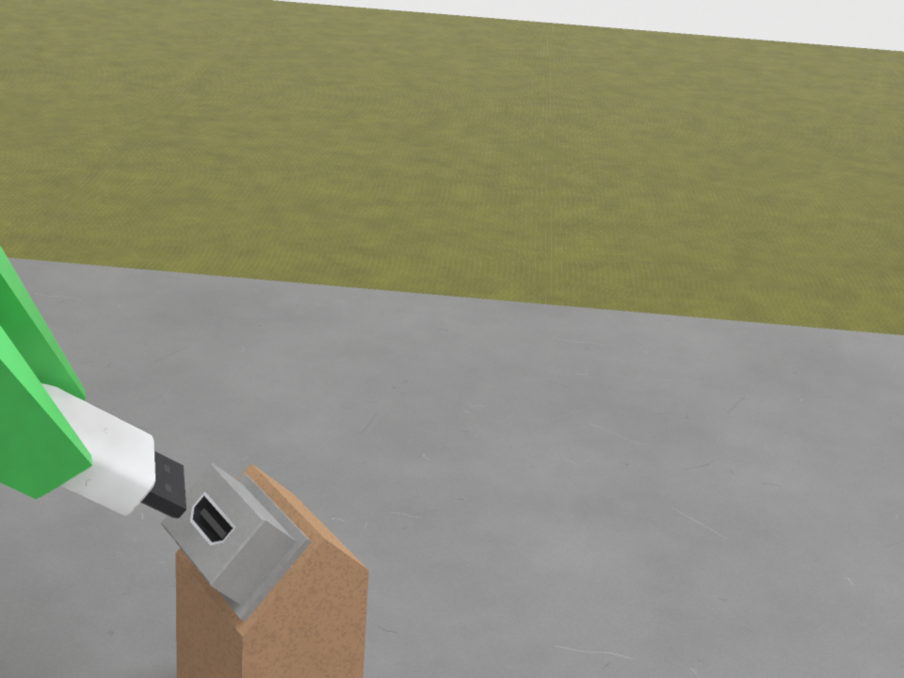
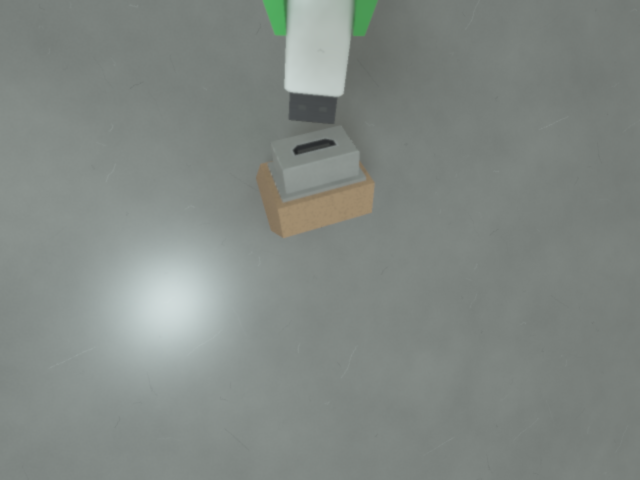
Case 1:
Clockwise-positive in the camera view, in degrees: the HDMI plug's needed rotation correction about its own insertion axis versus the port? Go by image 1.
-20°

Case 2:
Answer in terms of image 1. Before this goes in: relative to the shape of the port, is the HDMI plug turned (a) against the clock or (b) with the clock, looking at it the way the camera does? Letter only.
b

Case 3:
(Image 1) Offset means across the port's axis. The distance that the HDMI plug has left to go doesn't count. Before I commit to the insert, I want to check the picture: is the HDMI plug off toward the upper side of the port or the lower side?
It's off toward the upper side in the picture.

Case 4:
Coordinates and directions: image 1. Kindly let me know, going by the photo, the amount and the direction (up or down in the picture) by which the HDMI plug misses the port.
Up, 0.8 mm

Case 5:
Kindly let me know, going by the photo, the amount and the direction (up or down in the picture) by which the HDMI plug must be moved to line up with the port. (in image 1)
Down, 0.8 mm

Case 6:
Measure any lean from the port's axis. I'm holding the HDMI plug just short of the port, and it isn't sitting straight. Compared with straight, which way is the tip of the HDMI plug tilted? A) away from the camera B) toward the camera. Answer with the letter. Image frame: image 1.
B

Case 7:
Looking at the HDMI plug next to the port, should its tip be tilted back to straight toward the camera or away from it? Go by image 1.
Its tip should be tilted back away from the camera.

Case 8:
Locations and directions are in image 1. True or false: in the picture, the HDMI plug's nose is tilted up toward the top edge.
True

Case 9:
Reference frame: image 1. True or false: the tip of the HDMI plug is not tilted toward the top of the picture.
False

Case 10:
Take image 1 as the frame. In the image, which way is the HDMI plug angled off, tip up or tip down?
Tip up
